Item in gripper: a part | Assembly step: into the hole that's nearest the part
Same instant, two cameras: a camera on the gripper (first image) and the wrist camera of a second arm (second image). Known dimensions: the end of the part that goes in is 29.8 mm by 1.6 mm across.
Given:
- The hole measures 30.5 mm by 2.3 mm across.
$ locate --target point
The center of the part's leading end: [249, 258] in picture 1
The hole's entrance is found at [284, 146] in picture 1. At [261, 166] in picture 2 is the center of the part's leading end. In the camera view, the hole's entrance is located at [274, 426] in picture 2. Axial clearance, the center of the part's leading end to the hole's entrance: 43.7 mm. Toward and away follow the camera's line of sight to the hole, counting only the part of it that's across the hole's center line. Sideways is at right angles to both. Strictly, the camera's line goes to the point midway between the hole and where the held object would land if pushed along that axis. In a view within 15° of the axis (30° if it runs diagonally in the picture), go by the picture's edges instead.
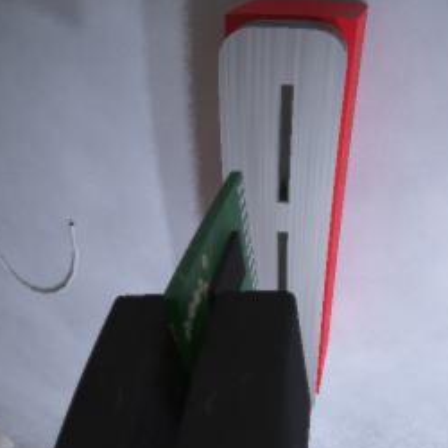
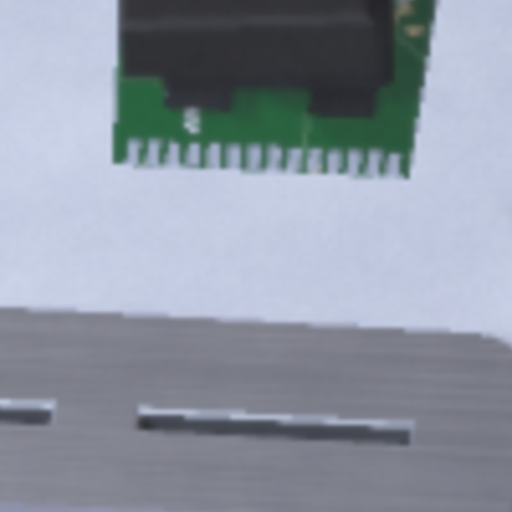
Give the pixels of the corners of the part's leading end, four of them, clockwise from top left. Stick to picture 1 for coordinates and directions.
[231, 171], [241, 170], [266, 330], [257, 330]

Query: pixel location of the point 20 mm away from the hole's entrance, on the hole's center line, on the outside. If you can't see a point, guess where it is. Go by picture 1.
[271, 188]

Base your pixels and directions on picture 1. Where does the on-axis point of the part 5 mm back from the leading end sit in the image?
[243, 276]

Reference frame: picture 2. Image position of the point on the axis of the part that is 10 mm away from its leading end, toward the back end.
[268, 100]

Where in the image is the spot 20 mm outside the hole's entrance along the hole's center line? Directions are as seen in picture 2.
[264, 314]

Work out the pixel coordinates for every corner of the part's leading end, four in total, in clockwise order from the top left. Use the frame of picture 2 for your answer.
[112, 153], [408, 167], [408, 179], [112, 165]

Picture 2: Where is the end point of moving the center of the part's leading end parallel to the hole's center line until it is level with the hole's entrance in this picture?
[283, 427]

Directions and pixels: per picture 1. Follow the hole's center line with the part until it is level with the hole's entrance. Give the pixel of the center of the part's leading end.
[284, 143]

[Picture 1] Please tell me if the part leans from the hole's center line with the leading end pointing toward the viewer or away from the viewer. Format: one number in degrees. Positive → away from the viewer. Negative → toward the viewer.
+7

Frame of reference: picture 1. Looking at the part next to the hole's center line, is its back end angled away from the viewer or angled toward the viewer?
toward

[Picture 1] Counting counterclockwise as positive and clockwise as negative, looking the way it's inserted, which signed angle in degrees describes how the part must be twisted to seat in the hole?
-7°

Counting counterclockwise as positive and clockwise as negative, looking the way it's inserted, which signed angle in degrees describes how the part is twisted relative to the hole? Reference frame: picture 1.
7°
